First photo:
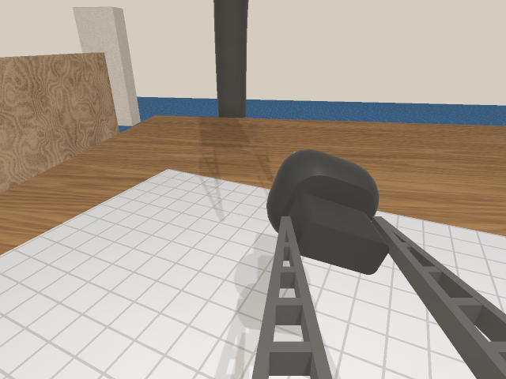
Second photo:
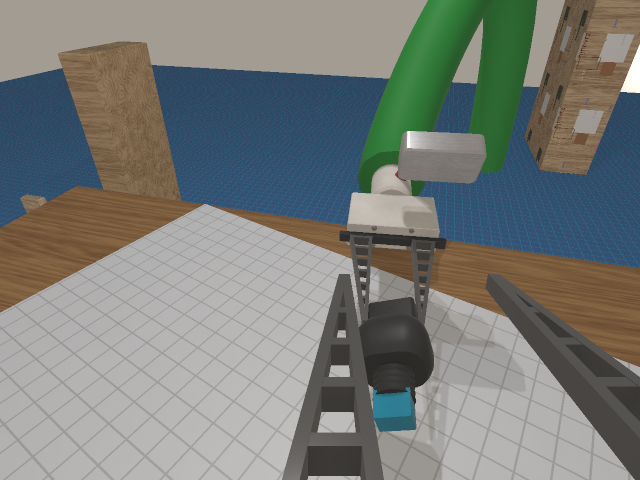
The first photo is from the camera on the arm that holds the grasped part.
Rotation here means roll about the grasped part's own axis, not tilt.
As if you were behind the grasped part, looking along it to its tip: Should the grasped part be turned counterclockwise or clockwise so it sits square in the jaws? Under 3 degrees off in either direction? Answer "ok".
counterclockwise
